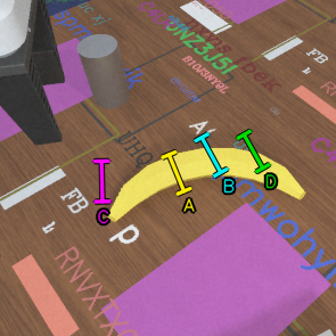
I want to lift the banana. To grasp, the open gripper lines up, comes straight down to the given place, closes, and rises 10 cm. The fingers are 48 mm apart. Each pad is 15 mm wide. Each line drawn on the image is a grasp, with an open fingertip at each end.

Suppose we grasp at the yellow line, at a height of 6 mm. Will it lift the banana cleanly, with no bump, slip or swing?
Yes
